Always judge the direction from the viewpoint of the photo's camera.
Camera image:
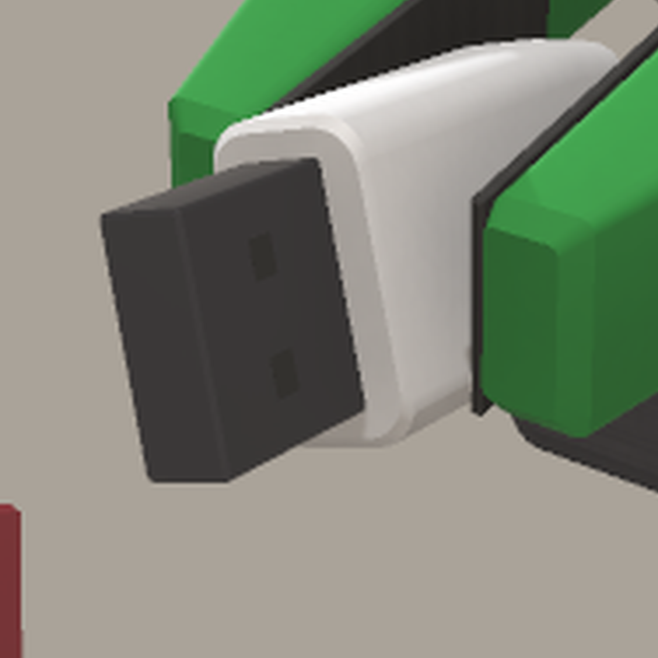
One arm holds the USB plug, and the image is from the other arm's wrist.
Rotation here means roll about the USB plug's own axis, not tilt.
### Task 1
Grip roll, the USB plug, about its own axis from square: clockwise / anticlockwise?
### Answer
Anticlockwise
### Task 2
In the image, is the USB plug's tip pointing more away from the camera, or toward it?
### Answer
Toward
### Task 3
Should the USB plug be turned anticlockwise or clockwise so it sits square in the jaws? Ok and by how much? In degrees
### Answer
20° clockwise
